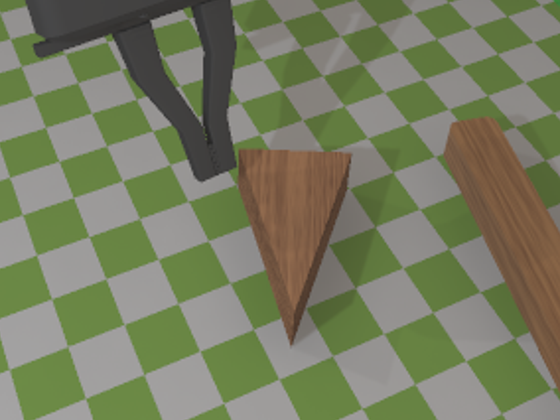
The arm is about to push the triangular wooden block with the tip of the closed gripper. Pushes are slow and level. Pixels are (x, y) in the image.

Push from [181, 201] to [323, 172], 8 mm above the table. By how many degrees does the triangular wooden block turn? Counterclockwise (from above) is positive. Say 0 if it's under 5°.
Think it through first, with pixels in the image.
In the image, it goes mostly right.
The center of mass is at [293, 218]. Projected to the push's height, it's at [292, 228].
The push's line passes above the center of mass.
Pushing right, above the center of mass, turns it clockwise.
Answer: -55
